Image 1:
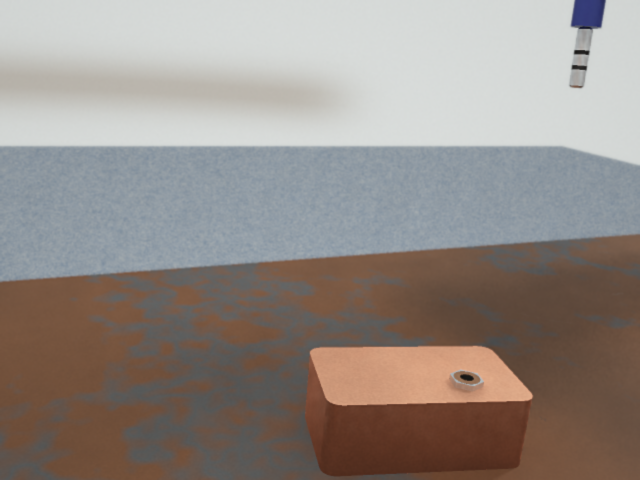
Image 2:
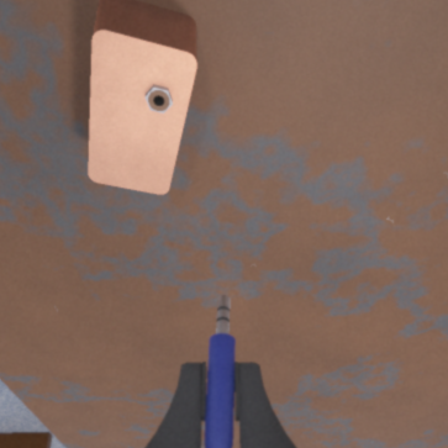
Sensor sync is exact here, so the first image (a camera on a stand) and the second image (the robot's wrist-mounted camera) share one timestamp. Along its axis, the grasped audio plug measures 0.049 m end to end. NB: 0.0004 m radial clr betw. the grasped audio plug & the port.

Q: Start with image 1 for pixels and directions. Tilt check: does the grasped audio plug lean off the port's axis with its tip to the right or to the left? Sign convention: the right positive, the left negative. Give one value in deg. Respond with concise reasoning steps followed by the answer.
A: Tip at (575, 87)
10 mm back along its center line: (582, 44)
If it were straight, that would be at (583, 44)
The difference has a component of 0.8 px to the left
At about 4.49 px/mm, that's 0.8 / 4.49 = 0.2 mm
Its back end leans asin(0.2 / 10) = 1° that way, so its tip points to the right
Final answer: 1

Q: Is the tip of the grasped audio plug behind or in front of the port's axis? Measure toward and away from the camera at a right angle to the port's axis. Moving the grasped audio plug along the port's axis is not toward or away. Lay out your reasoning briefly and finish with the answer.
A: Image 1: tip at (575, 87), port at (466, 377)
Image 2: tip at (223, 297), port at (159, 100)
Let g be the gap along the axis, d the offset away from image 1's camera, and s the offset to the right in image 1
s ≈ 15.2 mm
In image 1 it looks 72.5 mm out along the axis: 0.89 g + 0.45 d - 0.02 s = 72.5
In image 2 it looks 20.7 mm across the axis (right is positive): -0.83 d + 0.56 s = 20.7
Solving: g = 89.2 mm, d = -14.7 mm
Final answer: In front
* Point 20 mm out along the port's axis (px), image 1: (476, 317)
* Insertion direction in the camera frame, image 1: [-0.07, 0.95, 0.29]
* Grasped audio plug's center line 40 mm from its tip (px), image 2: (219, 433)
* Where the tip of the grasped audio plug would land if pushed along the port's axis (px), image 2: (216, 97)
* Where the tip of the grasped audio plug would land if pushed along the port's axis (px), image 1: (516, 412)

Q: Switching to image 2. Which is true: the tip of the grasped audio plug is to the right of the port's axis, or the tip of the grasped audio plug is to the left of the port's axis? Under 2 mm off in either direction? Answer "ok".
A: Right

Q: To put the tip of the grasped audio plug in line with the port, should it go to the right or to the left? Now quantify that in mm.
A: Left, 21.0 mm

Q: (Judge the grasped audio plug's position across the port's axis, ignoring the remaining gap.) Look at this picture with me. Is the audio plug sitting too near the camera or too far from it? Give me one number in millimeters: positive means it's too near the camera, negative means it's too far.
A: +2.2 mm
